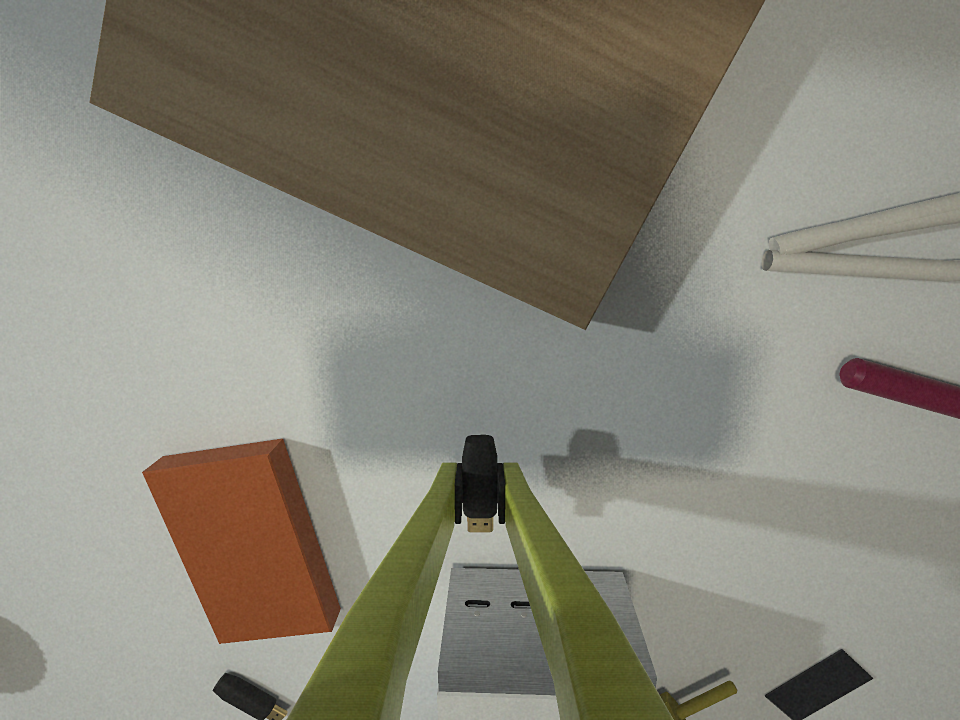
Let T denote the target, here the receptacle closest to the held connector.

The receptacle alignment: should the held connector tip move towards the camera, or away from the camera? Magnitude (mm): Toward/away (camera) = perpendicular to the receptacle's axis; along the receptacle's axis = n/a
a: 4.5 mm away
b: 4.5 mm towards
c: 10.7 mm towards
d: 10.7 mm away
a
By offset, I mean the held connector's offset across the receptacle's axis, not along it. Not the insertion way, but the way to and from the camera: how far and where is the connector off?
4.5 mm too close to the camera
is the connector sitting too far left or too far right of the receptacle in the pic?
too far right
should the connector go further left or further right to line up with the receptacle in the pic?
further left
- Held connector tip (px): [480, 530]
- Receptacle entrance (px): [477, 603]
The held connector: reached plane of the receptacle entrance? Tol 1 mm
No
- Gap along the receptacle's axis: 34.3 mm
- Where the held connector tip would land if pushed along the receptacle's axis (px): [480, 614]
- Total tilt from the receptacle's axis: 0.2°
